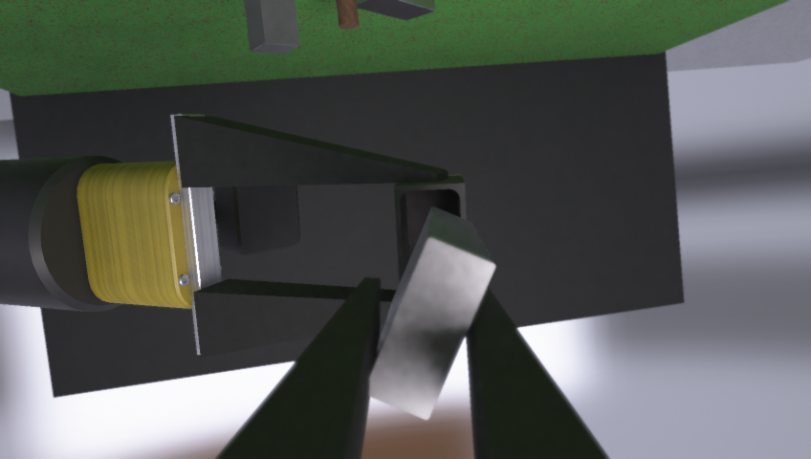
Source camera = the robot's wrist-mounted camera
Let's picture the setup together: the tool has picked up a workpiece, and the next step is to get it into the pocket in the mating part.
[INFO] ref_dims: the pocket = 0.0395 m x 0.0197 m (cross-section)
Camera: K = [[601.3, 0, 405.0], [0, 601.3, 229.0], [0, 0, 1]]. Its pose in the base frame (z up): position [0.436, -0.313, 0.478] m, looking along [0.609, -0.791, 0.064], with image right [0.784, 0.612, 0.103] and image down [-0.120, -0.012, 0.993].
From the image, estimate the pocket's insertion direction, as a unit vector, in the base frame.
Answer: [0.67, -0.74, -0.09]
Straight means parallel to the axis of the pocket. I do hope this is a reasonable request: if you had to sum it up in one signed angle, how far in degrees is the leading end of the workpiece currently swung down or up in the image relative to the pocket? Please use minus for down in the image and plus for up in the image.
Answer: -3°
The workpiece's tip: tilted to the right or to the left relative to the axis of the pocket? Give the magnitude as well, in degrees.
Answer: 0°
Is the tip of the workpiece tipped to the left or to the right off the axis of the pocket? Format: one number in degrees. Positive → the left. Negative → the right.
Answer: 0
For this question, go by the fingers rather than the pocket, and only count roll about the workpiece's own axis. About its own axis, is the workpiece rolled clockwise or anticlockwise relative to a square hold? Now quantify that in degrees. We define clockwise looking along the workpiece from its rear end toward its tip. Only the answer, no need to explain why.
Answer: 21° clockwise
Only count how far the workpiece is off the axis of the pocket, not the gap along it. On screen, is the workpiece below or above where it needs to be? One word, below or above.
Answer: below
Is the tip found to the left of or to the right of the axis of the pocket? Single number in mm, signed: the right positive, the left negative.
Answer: 0
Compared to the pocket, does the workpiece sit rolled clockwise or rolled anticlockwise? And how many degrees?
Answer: 25° clockwise
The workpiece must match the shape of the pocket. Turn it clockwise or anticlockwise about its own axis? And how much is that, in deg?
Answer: 25° anticlockwise
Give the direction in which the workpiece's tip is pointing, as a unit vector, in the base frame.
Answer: [0.66, -0.75, -0.05]
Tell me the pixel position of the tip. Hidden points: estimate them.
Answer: x=431, y=263
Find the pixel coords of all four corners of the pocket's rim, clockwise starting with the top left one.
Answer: x=399, y=191, x=459, y=188, x=464, y=305, x=405, y=307
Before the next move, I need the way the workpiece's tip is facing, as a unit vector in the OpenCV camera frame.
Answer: [0.05, -0.12, 0.99]
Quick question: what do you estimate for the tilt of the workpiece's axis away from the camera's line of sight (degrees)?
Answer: 10
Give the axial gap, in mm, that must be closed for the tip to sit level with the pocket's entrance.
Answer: Can't tell exactly from nearly end-on: probably 0 to 13 mm. A look from the side would help.
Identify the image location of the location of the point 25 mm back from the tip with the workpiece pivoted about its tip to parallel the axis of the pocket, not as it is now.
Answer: x=430, y=283
